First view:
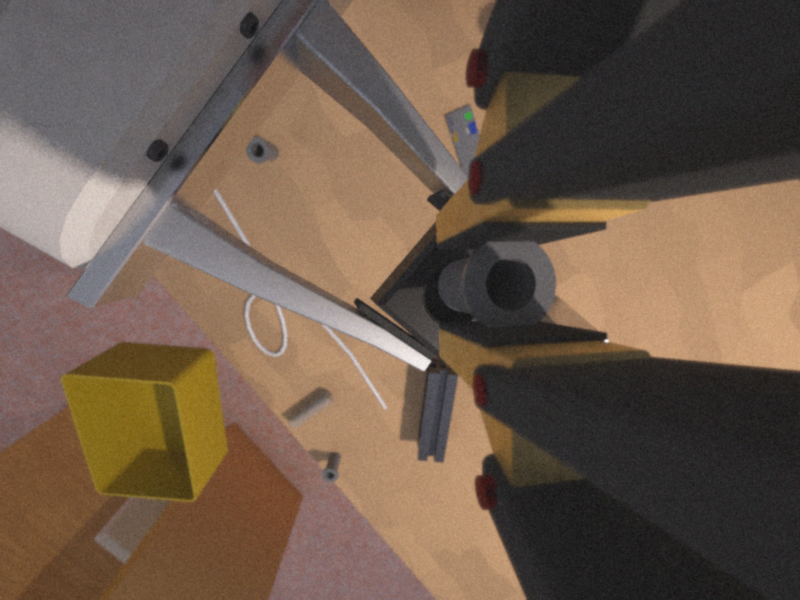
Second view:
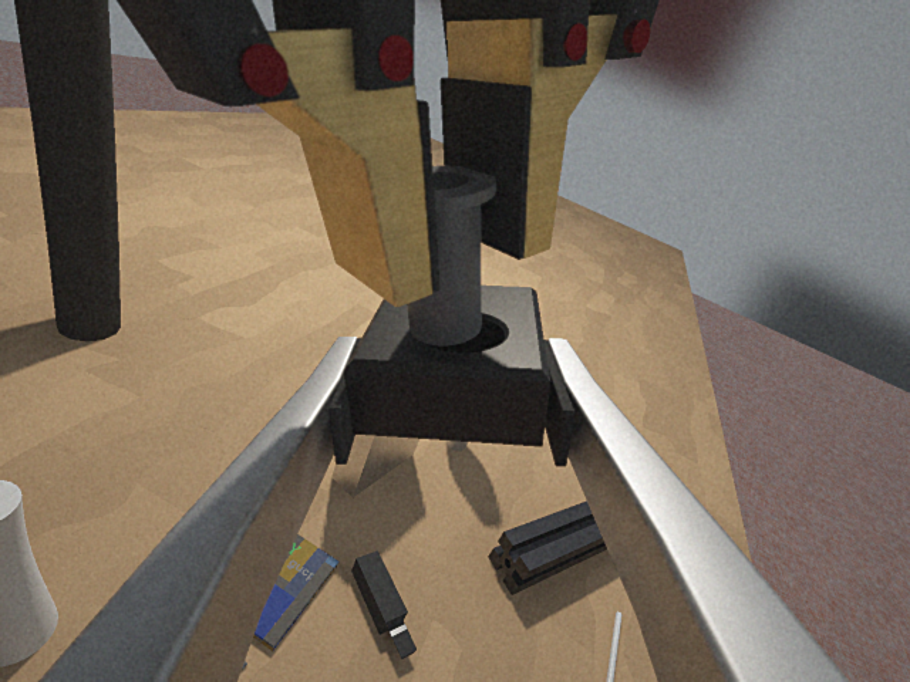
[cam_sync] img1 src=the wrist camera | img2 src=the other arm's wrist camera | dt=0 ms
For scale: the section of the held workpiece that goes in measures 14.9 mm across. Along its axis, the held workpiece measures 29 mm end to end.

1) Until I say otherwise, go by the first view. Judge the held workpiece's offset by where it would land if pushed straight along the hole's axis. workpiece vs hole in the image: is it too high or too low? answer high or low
high
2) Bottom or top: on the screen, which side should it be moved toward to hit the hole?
bottom
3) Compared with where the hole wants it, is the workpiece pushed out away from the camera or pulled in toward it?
Pushed out
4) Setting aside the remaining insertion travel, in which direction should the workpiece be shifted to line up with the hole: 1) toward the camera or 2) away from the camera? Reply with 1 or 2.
1
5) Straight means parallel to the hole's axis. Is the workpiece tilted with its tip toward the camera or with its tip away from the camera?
It's tilted 4.3° with its tip away from the camera.
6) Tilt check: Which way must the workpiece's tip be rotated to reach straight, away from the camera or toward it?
The tip must be rotated 4.3° toward the camera.
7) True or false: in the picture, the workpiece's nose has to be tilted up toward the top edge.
True
